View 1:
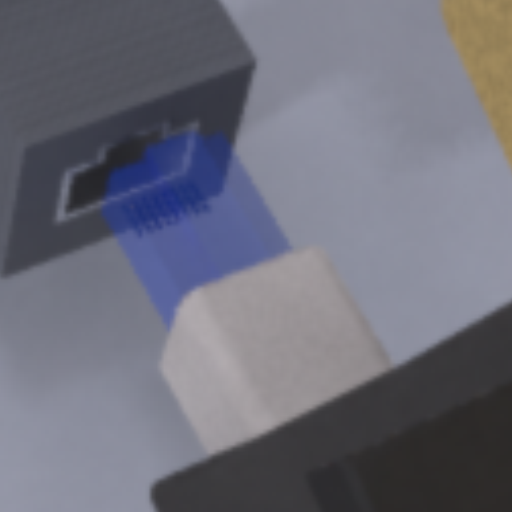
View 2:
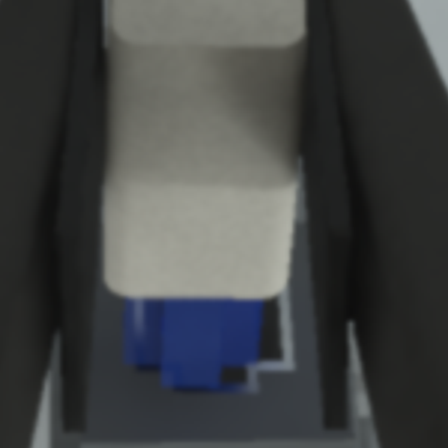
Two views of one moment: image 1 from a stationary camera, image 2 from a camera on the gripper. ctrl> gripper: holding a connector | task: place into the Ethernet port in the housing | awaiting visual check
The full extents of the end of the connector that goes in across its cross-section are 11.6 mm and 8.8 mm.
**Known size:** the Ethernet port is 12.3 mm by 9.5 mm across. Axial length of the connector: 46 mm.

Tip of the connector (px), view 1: [160, 169]
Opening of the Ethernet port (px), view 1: [127, 171]
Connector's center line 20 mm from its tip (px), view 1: [265, 350]
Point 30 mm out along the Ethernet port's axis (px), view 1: [284, 446]
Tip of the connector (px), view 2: [190, 335]
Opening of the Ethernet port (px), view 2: [212, 328]
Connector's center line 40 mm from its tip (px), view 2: [205, 33]
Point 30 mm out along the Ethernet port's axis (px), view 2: [228, 115]
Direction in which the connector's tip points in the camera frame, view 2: [-0.04, 0.72, 0.69]
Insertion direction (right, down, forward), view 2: [-0.05, 0.72, 0.70]
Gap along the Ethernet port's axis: 2.0 mm
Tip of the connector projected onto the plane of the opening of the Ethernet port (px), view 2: [189, 347]
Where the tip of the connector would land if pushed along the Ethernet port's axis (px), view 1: [150, 152]
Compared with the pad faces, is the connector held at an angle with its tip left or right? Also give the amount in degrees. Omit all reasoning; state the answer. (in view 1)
Right, 2°
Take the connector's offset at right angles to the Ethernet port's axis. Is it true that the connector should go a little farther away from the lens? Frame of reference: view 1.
Yes
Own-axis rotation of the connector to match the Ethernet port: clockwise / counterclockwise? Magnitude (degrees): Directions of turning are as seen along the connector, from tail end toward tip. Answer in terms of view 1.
Counterclockwise, 2°
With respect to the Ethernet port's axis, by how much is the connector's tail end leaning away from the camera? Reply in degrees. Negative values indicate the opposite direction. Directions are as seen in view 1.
0
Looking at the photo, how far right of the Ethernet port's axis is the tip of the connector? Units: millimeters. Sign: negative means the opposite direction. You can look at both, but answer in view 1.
2.8
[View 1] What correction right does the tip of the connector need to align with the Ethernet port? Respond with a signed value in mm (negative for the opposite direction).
-2.8
